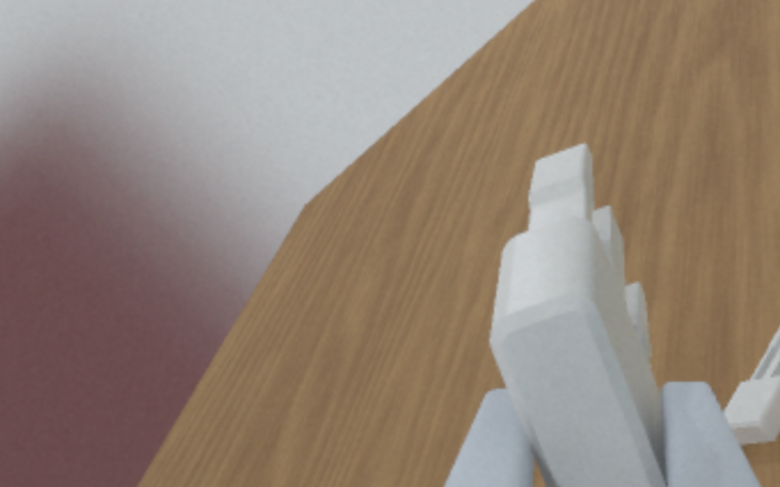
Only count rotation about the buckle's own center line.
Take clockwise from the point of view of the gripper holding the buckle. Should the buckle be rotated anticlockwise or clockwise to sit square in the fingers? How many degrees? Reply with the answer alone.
19.1 degrees clockwise
